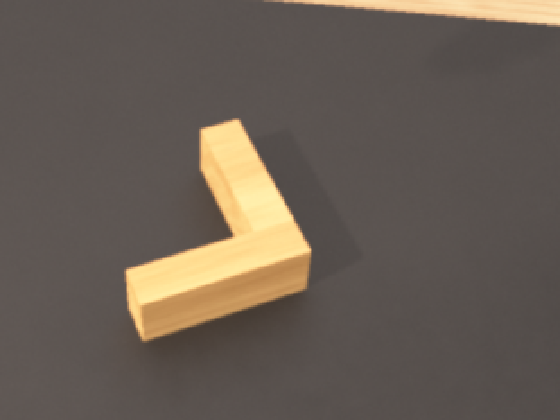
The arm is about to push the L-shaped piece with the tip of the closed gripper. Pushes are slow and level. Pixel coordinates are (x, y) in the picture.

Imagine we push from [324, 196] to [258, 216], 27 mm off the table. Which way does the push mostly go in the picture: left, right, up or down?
left

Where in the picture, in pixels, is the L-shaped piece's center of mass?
[231, 239]

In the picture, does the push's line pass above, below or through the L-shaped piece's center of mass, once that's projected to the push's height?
Through it

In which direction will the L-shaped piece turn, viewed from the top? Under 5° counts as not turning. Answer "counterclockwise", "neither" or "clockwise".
neither
